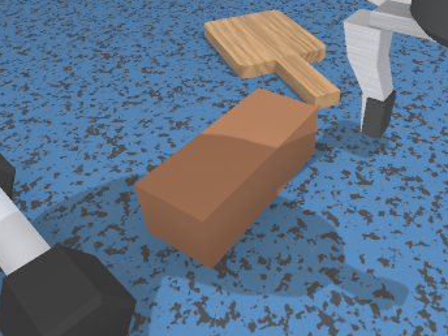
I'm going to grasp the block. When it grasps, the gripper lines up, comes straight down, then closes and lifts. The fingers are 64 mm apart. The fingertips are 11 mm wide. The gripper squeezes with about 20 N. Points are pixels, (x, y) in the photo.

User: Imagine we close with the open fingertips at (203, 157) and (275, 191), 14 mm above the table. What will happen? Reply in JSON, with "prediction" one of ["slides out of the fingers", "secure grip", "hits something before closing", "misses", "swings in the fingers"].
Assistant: {"prediction": "secure grip"}
